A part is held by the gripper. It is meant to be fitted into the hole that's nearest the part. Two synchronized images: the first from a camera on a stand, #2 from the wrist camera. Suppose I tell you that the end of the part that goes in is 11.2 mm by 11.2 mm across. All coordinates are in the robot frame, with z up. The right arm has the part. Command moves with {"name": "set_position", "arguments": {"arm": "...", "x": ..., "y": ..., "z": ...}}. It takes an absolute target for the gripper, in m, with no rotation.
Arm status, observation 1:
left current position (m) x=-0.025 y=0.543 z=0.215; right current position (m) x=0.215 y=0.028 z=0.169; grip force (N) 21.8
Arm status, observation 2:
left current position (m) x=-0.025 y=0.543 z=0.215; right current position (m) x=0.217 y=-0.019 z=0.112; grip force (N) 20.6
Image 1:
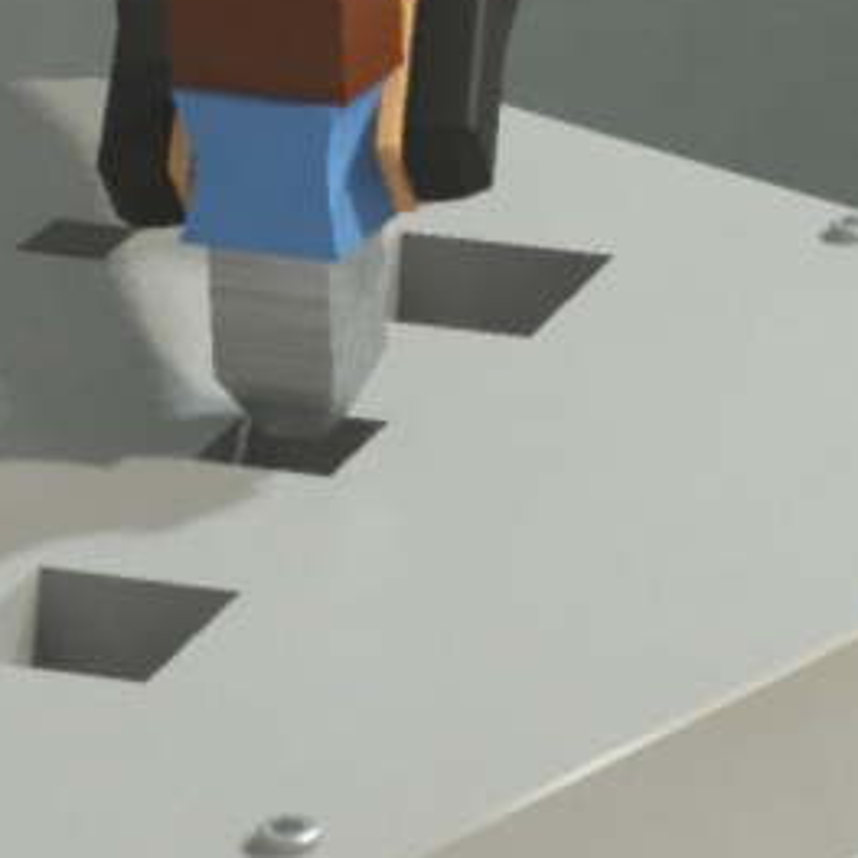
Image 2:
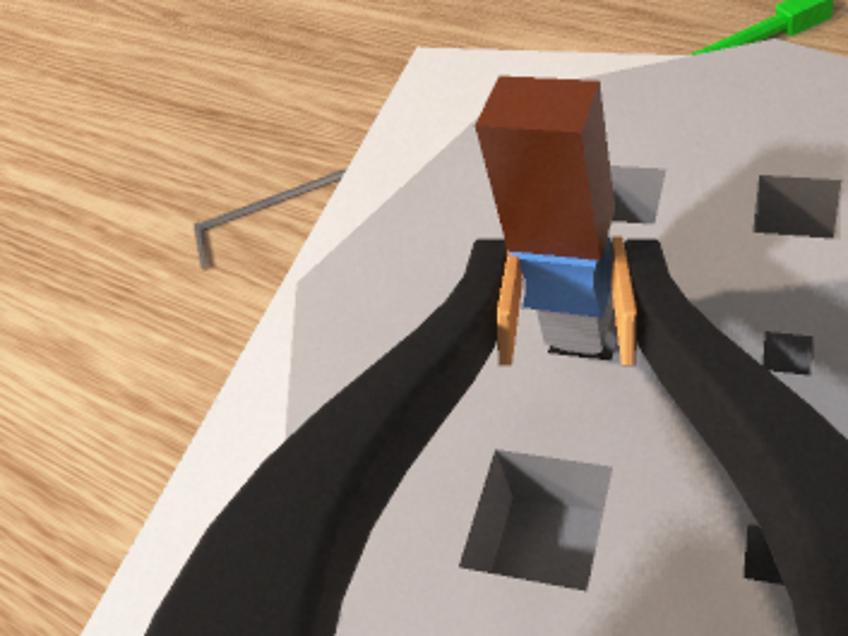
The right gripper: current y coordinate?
-0.019 m
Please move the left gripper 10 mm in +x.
{"name": "set_position", "arguments": {"arm": "left", "x": -0.015, "y": 0.543, "z": 0.215}}
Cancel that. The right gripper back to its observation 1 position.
{"name": "set_position", "arguments": {"arm": "right", "x": 0.215, "y": 0.028, "z": 0.169}}
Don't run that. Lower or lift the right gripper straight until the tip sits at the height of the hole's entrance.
{"name": "set_position", "arguments": {"arm": "right", "x": 0.217, "y": -0.019, "z": 0.112}}
